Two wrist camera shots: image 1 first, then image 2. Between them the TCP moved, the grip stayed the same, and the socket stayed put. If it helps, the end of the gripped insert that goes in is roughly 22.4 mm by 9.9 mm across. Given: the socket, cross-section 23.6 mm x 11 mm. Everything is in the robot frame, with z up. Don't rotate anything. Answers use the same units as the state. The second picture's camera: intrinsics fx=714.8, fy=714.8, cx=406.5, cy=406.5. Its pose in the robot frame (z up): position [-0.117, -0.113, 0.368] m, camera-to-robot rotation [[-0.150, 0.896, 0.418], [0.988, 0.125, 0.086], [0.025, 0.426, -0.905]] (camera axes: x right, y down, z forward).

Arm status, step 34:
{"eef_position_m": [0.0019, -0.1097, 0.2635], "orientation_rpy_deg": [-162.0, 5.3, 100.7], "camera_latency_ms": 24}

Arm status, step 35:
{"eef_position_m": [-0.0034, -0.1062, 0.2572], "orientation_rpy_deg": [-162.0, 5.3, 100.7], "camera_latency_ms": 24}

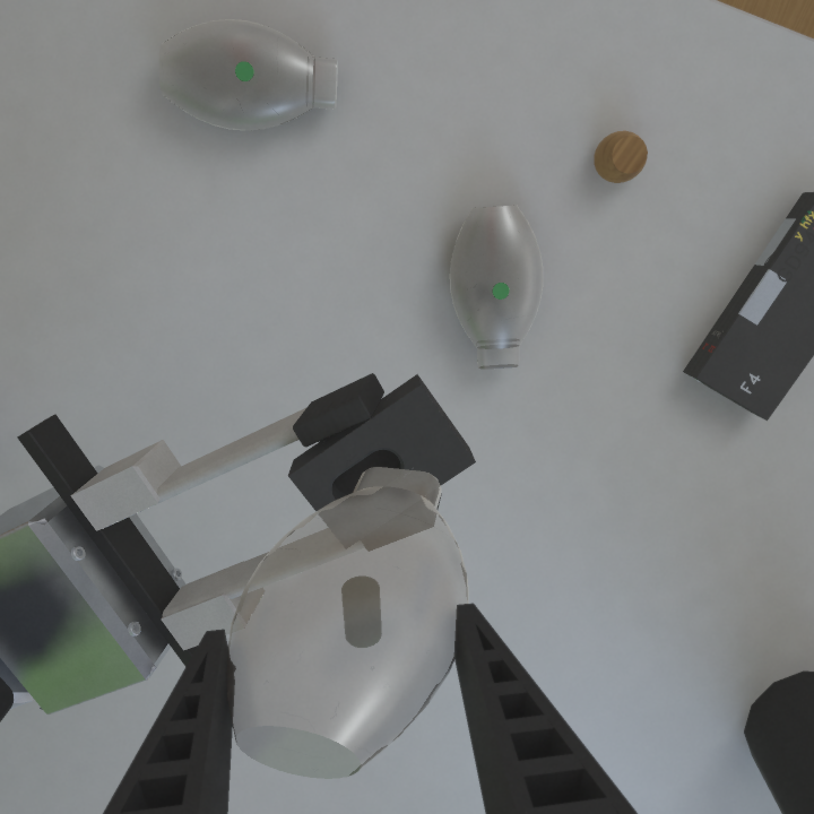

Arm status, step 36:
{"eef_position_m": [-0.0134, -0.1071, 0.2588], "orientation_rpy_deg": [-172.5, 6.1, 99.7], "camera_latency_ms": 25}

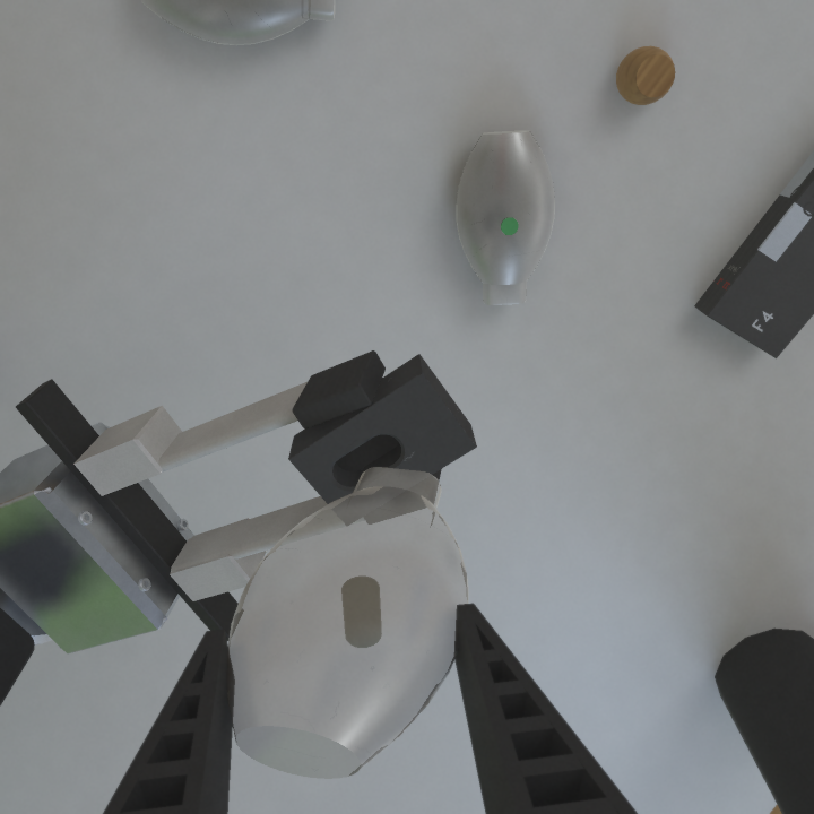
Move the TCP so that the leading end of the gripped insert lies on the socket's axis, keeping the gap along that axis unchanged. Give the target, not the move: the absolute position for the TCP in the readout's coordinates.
[-0.0040, -0.1156, 0.2590]

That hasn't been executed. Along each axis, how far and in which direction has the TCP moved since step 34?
[-0.0153, 0.0026, -0.0047]
